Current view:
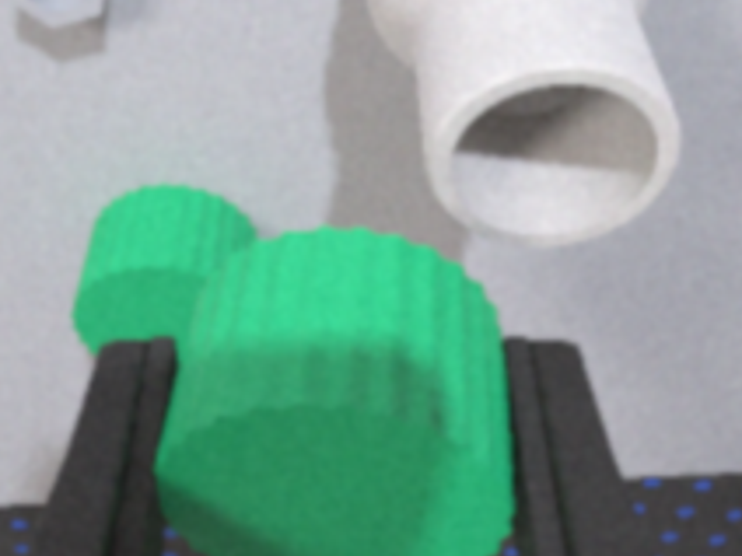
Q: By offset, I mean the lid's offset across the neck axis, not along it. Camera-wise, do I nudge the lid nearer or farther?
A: nearer
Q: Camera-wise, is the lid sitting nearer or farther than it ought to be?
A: farther
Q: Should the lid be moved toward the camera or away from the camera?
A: toward the camera
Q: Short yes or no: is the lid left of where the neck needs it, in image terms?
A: Yes
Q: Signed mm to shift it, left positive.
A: -21 mm
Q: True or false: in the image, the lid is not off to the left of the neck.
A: False
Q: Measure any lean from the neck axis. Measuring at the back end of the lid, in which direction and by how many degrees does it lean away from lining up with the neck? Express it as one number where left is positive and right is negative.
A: +5°
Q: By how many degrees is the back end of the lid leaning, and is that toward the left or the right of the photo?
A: 5°, toward the left.
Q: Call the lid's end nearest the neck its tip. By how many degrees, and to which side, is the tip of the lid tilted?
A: 5° to the right
